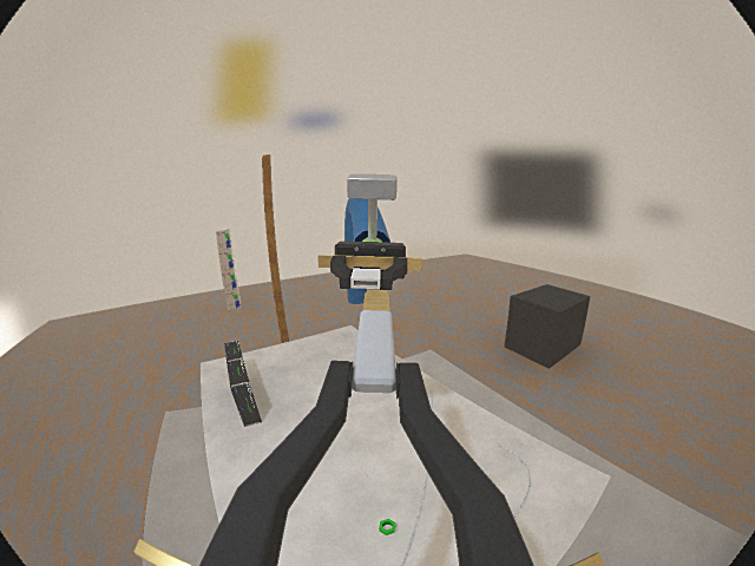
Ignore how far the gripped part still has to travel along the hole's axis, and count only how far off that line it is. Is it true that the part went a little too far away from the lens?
No
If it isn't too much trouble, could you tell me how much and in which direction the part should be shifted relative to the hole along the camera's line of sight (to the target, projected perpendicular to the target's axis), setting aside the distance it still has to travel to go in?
5.1 mm away from the camera
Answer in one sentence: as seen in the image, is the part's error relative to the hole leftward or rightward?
Its error is rightward.
